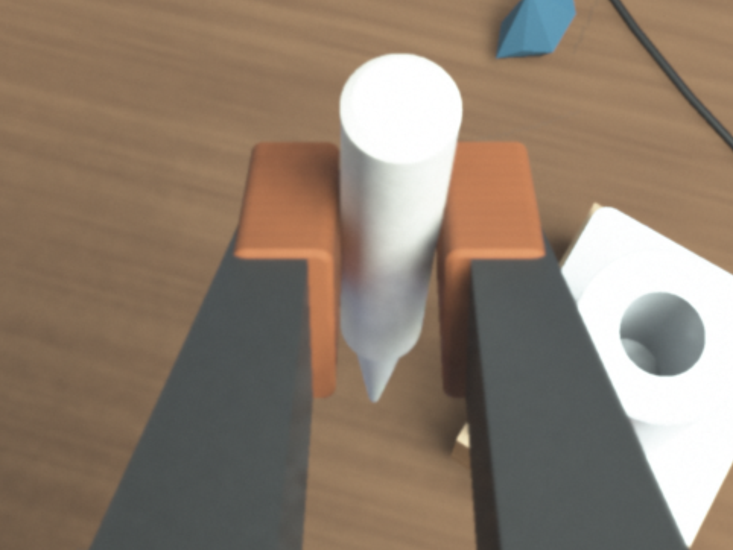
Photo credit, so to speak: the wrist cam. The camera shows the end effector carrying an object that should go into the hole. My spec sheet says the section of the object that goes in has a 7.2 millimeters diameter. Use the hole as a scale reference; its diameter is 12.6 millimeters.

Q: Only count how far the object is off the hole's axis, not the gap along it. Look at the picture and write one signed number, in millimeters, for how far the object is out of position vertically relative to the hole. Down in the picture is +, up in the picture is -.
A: +9.2 mm

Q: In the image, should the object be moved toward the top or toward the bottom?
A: Top

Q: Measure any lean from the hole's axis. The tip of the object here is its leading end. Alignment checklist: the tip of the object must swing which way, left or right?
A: right

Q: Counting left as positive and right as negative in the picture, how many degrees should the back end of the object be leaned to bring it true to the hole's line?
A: 2°

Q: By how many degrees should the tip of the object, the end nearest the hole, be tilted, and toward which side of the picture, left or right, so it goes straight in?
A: 2° to the right

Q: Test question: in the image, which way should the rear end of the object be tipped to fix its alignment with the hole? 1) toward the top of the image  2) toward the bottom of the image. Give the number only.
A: 2

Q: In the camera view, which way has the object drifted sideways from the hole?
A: To the left
